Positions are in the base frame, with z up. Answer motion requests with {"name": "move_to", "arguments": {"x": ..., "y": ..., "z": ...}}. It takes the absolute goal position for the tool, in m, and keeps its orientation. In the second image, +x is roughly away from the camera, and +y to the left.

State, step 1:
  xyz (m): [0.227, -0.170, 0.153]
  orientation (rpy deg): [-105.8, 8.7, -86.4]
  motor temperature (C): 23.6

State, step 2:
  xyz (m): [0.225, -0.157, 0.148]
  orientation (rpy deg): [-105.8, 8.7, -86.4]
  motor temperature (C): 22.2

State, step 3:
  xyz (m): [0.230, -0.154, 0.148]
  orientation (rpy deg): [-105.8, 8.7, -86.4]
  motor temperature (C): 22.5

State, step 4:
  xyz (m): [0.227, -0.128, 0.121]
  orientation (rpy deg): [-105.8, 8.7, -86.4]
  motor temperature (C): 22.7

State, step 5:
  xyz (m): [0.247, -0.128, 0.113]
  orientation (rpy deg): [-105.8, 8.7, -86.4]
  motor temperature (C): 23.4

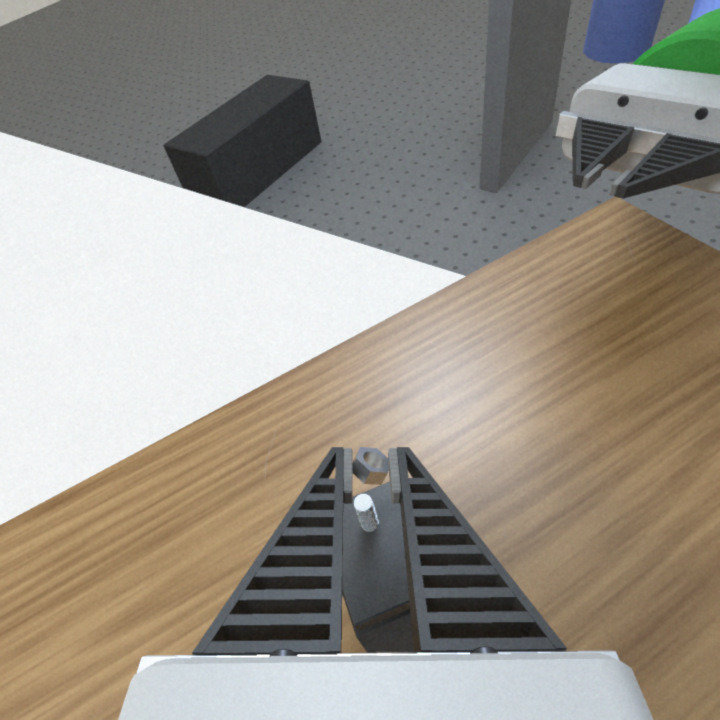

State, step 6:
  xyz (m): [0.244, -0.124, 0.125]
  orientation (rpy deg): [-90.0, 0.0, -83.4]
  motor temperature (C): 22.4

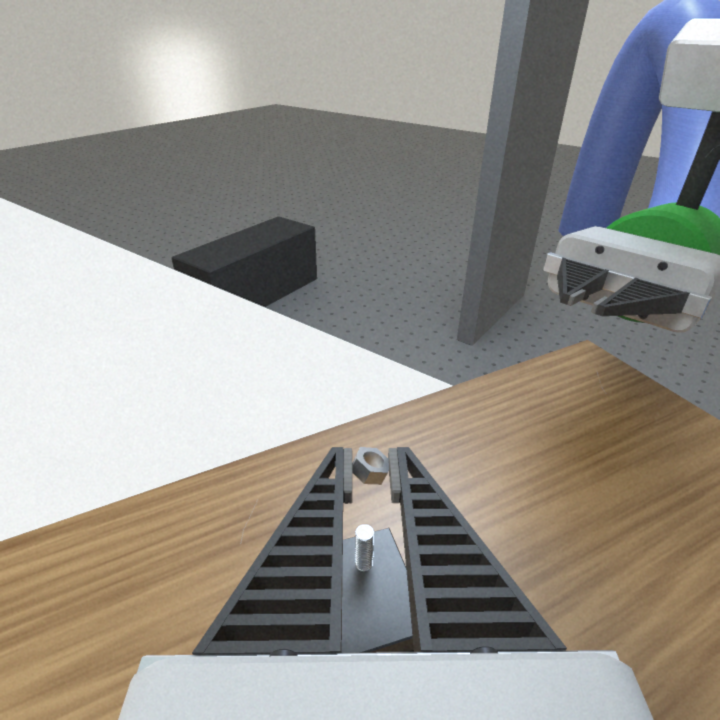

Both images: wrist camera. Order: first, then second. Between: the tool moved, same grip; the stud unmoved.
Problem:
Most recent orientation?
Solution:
[-90.0, 0.0, -83.4]

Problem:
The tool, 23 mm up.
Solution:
{"name": "move_to", "arguments": {"x": 0.244, "y": -0.124, "z": 0.148}}

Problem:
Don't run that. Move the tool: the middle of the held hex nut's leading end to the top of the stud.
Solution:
{"name": "move_to", "arguments": {"x": 0.244, "y": -0.124, "z": 0.098}}
